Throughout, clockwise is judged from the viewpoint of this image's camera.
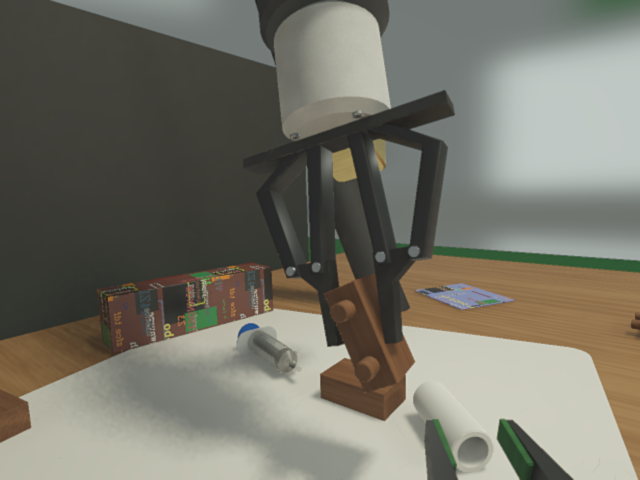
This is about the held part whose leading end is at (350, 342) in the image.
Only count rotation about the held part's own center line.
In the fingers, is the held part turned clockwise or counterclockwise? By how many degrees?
Counterclockwise, 14.4°
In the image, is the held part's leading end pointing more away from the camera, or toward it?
Toward
